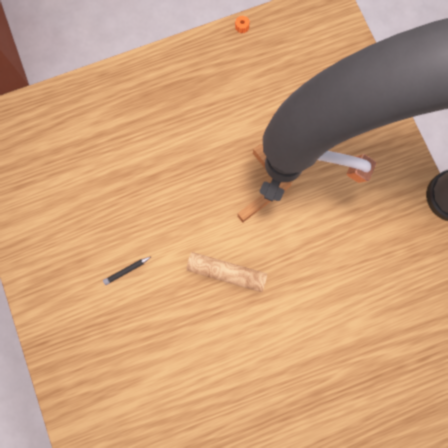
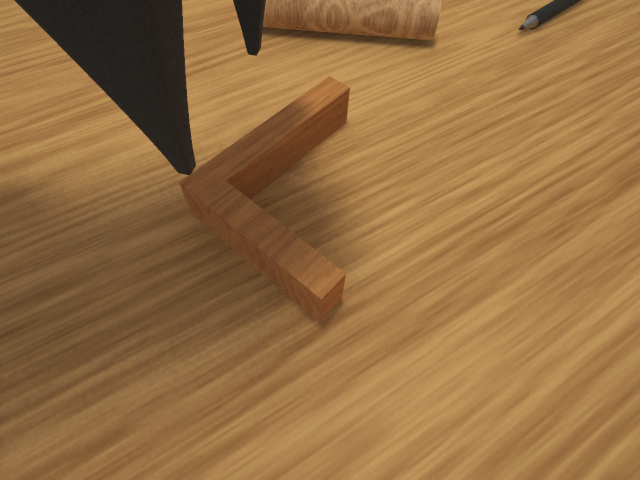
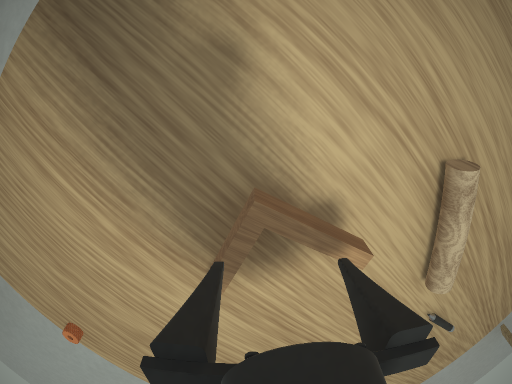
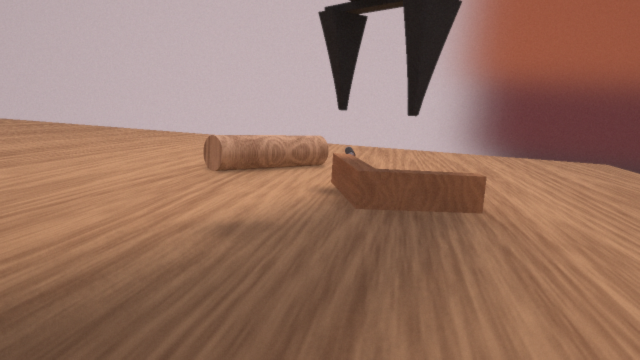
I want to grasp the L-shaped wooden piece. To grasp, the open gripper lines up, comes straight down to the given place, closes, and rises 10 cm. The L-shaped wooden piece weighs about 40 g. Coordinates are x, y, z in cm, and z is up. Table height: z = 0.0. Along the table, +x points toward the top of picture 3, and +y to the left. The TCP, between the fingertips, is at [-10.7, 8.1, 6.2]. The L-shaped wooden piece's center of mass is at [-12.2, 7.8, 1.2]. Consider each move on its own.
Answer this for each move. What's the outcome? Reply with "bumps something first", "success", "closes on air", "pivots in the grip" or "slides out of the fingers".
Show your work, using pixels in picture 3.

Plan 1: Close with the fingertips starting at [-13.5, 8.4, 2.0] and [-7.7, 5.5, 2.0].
Open fingertips: [270, 261] and [317, 187]
Their height above the table: 2.0 cm
Way in: clear.
The fingers overlap it by 0.5 cm from their tips.
Width at the pads: 1.4 cm
Once gripped, the pads press on it head-on.
Weight: about 40 g
Center of mass: [279, 240], 1.8 cm horizontally from the middle of where it's gripped
The pads can hold that.
Answer: success

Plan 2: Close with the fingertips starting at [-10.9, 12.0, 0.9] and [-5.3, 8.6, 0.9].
Open fingertips: [222, 224] and [269, 148]
Their height above the table: 0.9 cm
Way in: clear.
Between the pads: nothing. They close 0.5 cm to the side of it.
Answer: closes on air

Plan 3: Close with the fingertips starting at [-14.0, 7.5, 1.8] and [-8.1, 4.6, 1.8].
Open fingertips: [282, 264] and [328, 193]
Their height above the table: 1.8 cm
Way in: clear.
The fingers overlap it by 0.7 cm from their tips.
Width at the pads: 1.4 cm
Once gripped, the pads press on it head-on.
Weight: about 40 g
Center of mass: [279, 240], 2.0 cm horizontally from the middle of where it's gripped
The pads can hold that.
Answer: success

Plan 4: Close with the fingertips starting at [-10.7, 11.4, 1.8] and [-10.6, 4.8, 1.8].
Open fingertips: [229, 226] and [321, 225]
Their height above the table: 1.8 cm
Way in: a finger hits the L-shaped wooden piece at [323, 233].
Answer: bumps something first

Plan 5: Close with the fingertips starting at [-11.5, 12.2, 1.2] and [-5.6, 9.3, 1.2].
Open fingertips: [220, 233] and [260, 155]
Their height above the table: 1.2 cm
Way in: clear.
Between the pads: nothing. They close 0.5 cm to the side of it.
Answer: closes on air
